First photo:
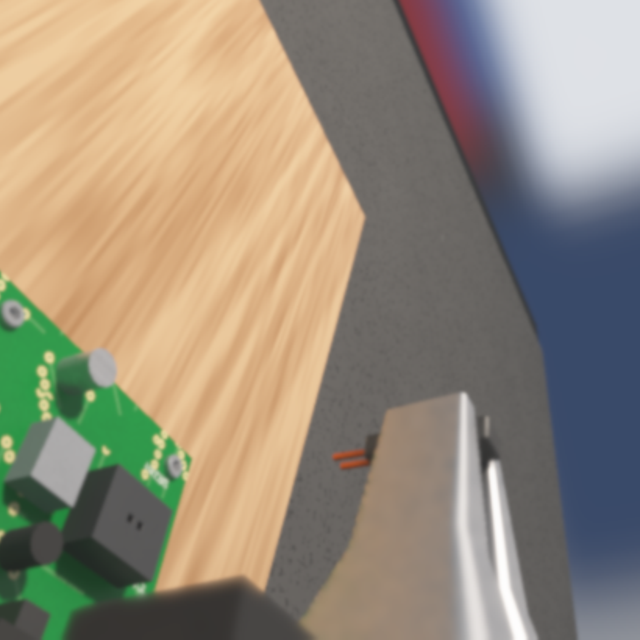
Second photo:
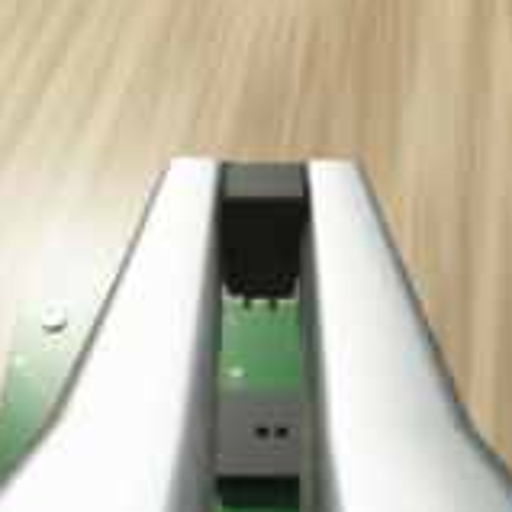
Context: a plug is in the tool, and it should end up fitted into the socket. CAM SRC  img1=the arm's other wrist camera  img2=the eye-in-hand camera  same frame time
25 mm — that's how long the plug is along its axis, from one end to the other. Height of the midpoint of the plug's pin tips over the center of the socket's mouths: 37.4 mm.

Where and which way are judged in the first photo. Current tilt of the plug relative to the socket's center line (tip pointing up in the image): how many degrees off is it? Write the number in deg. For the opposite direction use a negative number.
3
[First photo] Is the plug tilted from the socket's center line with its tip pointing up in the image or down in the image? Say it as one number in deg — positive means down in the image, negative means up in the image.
-3
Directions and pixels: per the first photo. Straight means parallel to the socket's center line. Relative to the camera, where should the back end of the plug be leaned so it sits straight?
Away from the camera
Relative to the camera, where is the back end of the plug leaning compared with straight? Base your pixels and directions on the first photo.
Toward the camera
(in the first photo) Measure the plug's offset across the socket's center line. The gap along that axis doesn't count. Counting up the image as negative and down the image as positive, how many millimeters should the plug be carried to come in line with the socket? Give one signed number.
+2 mm
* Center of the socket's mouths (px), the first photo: (135,522)
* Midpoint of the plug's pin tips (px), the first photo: (337,462)
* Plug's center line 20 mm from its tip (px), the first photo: (462,442)
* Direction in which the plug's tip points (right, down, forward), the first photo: [-0.93, 0.21, 0.29]
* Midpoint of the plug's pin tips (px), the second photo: (259,306)
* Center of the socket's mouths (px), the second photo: (272,432)
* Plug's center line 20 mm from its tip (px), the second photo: (263,211)
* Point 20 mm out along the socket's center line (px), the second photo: (277,380)
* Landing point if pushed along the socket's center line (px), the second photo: (254,424)
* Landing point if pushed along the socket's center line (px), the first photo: (129,509)
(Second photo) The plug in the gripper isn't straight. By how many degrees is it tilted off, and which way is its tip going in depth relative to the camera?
4°, tip away from the camera
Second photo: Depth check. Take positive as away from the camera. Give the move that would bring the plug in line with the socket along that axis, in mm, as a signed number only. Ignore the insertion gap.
-1
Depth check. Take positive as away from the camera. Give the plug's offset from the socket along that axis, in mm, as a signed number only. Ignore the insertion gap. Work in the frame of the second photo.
+1
